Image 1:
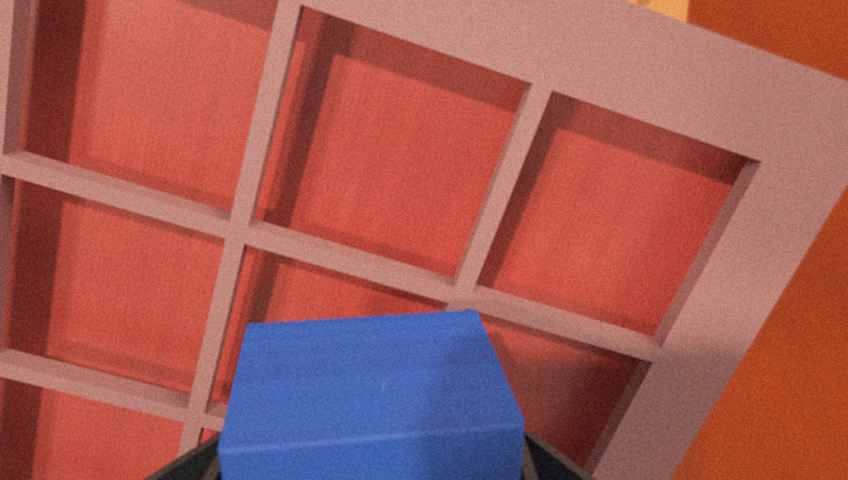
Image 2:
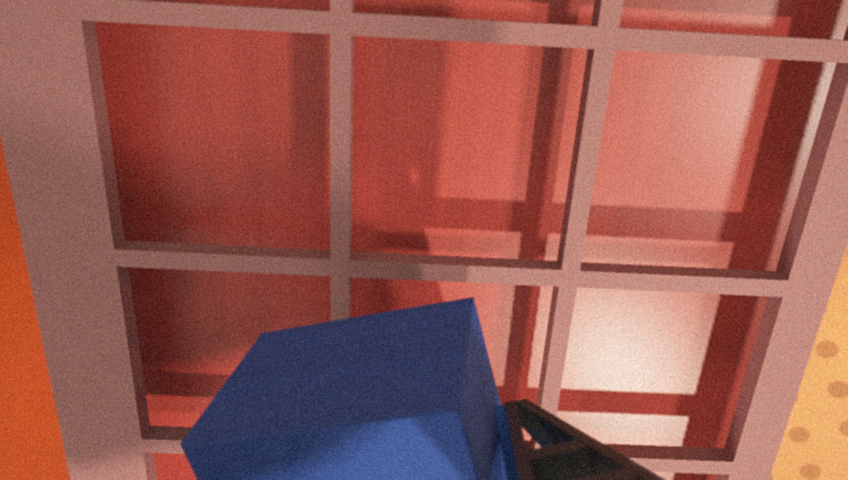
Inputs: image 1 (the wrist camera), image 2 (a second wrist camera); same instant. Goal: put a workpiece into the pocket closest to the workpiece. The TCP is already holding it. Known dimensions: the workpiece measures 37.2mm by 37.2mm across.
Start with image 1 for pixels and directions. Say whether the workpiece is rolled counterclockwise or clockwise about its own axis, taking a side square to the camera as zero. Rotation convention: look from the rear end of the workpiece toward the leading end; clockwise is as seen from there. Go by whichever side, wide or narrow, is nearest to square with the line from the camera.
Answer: Clockwise
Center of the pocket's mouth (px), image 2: (447, 371)
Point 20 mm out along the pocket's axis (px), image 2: (452, 441)
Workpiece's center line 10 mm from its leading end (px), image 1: (371, 447)
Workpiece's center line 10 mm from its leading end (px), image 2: (383, 445)
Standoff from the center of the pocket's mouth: 10.9 mm
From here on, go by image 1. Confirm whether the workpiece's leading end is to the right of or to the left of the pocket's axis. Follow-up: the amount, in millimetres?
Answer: 9.8 mm right
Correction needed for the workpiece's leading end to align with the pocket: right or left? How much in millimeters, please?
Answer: 9.8 mm left
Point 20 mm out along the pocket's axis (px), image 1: (303, 429)
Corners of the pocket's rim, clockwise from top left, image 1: (244, 243), (448, 303), (388, 460), (204, 413)
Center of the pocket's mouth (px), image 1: (321, 360)
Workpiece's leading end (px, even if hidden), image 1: (367, 407)
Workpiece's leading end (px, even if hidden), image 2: (394, 406)
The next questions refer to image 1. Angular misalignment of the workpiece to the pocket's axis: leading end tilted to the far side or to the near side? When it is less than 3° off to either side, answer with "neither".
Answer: neither
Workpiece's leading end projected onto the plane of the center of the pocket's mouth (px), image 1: (372, 371)
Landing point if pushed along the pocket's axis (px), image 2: (396, 371)
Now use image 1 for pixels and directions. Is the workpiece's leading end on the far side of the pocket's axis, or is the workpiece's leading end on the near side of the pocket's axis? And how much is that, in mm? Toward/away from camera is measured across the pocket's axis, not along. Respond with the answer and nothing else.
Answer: 0.5 mm to the far side
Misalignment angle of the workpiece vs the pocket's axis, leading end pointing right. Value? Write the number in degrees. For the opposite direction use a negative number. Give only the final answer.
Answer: -7.9
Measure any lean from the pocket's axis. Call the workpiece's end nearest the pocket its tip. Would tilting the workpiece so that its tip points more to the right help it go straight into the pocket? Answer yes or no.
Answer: yes
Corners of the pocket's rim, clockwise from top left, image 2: (348, 277), (559, 286), (534, 454), (347, 447)
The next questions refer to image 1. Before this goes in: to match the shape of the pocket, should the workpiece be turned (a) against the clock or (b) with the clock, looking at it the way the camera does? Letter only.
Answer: b
